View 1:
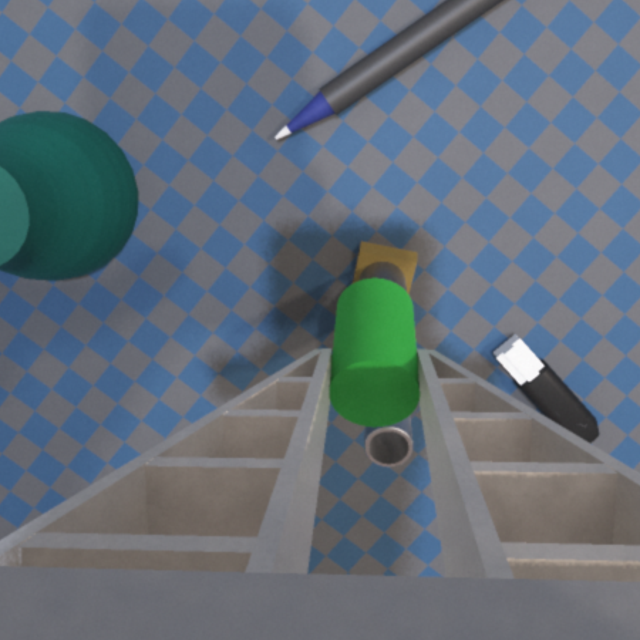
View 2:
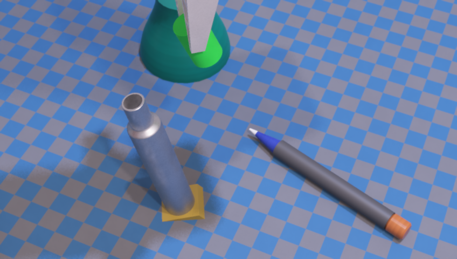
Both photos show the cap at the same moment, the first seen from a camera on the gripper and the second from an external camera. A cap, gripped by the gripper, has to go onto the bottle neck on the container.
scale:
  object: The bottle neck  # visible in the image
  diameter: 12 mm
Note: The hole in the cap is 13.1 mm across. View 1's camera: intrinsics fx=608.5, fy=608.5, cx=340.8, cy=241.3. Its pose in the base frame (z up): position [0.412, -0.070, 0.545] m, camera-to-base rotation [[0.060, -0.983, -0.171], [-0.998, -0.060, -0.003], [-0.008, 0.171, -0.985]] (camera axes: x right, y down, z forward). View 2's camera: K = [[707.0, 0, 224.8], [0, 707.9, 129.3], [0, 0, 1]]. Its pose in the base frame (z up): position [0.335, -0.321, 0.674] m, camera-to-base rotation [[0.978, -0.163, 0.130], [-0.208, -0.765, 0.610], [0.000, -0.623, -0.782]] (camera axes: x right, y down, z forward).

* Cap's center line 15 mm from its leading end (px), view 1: (374, 358)
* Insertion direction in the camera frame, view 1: [0.05, -0.36, 0.93]

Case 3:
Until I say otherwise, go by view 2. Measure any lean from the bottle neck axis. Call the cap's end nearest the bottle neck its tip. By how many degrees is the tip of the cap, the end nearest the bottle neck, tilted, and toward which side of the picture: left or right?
10° to the right
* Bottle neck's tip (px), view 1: (388, 447)
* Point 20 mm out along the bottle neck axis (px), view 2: (120, 75)

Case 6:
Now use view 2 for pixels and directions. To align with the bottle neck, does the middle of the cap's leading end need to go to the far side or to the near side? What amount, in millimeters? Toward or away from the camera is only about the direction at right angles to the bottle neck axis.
2.0 mm to the near side
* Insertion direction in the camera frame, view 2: [0.19, 0.60, 0.78]
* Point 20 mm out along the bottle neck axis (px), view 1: (391, 510)
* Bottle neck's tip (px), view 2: (132, 101)
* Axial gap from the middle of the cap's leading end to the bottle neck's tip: 9.4 mm
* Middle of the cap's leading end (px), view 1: (374, 308)
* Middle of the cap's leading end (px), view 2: (207, 55)
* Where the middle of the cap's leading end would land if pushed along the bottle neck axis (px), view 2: (211, 68)
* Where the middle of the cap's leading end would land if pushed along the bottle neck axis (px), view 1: (374, 289)
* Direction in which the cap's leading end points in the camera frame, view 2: [0.36, 0.54, 0.76]

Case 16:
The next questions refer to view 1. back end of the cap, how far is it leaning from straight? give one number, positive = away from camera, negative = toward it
+10°

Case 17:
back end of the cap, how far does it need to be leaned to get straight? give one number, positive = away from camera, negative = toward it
-10°
